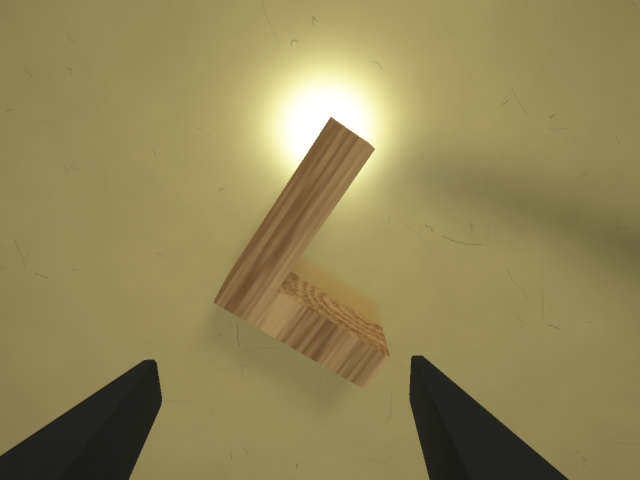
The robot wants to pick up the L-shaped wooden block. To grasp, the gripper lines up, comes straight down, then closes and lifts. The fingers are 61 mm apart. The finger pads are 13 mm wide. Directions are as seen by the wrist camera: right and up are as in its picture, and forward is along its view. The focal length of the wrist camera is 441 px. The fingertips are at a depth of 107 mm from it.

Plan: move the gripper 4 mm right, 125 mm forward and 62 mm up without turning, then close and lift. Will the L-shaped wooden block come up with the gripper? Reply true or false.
true
